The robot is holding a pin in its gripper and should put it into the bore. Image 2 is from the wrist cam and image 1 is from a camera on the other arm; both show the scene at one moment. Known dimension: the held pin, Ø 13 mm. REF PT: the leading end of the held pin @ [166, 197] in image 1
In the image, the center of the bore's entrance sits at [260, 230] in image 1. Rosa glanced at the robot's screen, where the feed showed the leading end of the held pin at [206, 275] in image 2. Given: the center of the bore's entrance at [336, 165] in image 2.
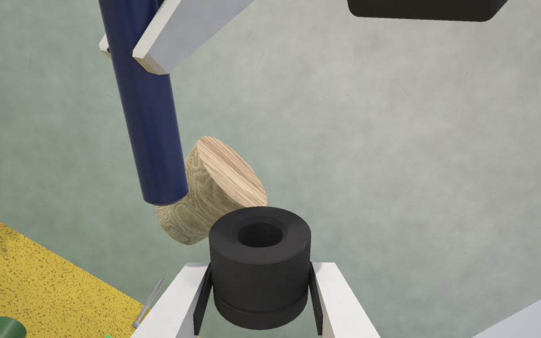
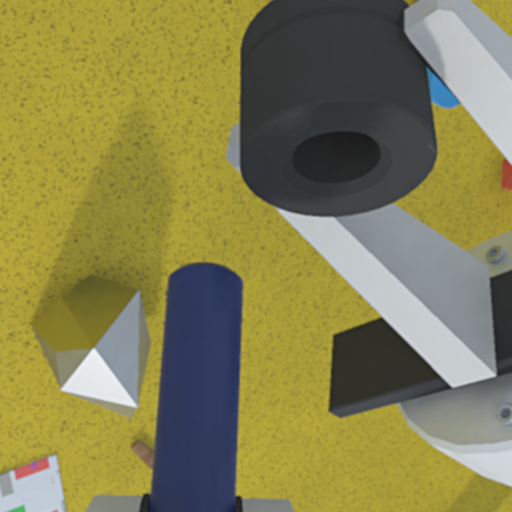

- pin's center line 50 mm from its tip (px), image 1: [130, 10]
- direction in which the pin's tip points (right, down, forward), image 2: [0.05, -0.91, 0.40]
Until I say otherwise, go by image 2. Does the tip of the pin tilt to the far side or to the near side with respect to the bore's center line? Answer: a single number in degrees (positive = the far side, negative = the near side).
-2.6
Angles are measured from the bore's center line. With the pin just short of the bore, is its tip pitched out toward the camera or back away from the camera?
Out toward the camera
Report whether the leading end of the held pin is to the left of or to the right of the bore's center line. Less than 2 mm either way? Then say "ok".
left
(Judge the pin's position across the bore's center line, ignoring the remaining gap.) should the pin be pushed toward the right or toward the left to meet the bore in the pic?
toward the right
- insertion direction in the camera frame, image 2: [0.02, -0.89, 0.45]
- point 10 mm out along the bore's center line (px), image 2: [340, 220]
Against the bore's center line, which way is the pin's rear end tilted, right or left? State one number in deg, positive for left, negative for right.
1.8
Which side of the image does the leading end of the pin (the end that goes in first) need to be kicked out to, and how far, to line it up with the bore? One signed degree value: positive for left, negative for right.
1.8°
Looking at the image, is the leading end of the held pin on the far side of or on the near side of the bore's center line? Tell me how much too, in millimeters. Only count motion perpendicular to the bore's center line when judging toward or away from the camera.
far side, 16.9 mm
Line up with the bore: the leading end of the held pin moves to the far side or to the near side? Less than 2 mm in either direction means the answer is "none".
near side
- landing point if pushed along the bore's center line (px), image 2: [207, 226]
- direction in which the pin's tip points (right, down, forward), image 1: [0.05, 0.91, 0.41]
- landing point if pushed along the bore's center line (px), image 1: [170, 225]
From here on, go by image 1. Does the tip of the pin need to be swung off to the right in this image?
No.
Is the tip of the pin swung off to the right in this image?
Yes.
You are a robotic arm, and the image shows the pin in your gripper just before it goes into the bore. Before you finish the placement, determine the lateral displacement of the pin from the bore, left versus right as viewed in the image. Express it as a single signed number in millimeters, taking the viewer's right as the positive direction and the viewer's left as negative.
-26.3 mm
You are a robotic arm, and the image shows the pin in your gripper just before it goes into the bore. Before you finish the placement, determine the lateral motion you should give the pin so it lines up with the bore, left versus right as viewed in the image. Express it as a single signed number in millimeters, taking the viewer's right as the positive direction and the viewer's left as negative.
+26.3 mm
